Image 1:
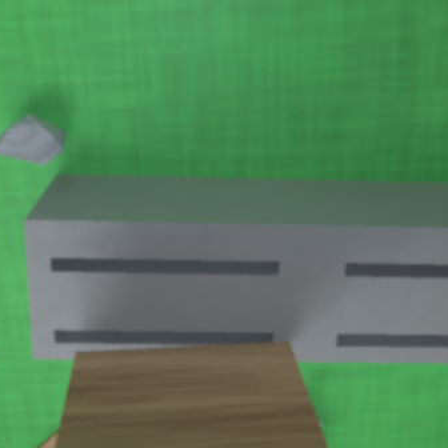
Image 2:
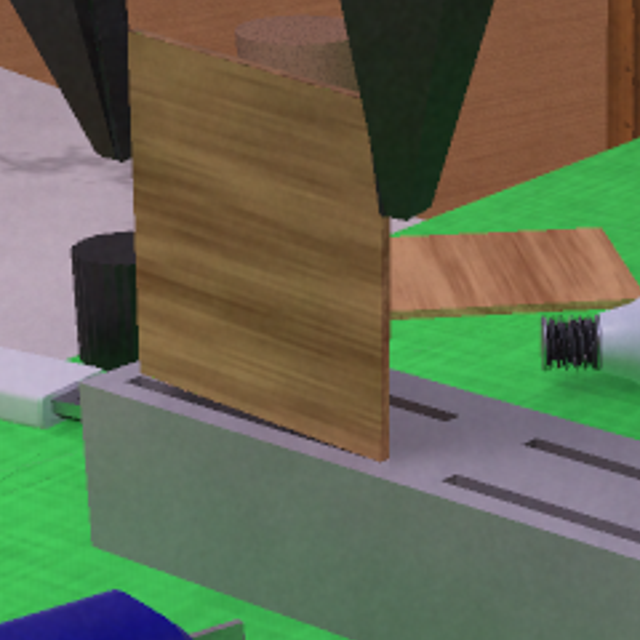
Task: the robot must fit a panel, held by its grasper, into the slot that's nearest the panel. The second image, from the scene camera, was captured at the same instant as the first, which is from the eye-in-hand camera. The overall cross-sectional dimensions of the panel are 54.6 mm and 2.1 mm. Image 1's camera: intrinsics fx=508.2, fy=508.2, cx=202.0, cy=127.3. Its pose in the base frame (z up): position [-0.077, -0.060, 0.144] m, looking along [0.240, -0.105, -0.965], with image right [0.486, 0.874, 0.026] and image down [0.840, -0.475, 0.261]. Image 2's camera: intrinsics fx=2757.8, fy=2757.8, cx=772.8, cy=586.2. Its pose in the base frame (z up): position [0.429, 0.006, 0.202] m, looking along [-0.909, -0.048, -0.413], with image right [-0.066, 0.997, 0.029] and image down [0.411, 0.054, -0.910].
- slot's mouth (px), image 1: [164, 337]
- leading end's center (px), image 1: [184, 349]
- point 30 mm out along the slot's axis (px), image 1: [157, 436]
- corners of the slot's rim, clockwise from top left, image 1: [54, 330], [273, 332], [272, 345], [54, 343]
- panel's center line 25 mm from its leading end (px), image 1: [190, 432]
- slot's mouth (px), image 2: [247, 415]
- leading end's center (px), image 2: [261, 415]
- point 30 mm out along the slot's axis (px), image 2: [238, 245]
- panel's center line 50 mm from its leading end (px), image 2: [256, 130]
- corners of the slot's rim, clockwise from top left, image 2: [123, 381], [140, 375], [379, 450], [363, 456]
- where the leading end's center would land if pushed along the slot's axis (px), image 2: [261, 425]
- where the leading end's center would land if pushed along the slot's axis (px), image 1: [184, 344]
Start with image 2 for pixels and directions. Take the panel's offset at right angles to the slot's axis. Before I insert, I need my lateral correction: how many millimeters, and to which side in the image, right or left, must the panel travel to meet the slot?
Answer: 2.2 mm, left
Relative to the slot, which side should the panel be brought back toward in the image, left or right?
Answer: Left
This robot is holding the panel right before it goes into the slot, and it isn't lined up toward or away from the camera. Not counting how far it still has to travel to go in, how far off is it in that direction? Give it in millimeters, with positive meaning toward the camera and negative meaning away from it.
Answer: +5.2 mm
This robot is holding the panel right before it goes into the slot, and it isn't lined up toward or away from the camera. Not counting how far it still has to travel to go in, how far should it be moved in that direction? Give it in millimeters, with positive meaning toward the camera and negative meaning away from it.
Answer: -5.2 mm
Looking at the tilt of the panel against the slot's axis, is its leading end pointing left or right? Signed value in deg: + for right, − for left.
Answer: -2
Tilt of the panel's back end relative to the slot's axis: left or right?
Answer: right
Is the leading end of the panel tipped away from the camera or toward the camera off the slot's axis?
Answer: away
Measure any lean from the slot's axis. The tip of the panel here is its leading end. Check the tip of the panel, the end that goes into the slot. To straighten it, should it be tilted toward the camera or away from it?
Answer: Toward the camera
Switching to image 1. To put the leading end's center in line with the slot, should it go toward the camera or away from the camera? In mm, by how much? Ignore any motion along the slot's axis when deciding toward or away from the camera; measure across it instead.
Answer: toward, 2.0 mm
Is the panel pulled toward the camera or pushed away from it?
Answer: pushed
